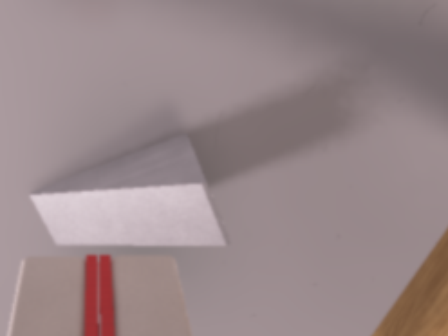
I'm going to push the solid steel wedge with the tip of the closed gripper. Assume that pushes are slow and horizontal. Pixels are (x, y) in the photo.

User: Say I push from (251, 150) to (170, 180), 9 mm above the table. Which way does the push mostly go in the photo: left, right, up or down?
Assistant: left

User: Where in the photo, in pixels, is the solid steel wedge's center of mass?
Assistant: (144, 198)

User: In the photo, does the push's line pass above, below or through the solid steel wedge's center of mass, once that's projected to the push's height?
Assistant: Through it

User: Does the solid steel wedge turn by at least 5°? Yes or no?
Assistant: No
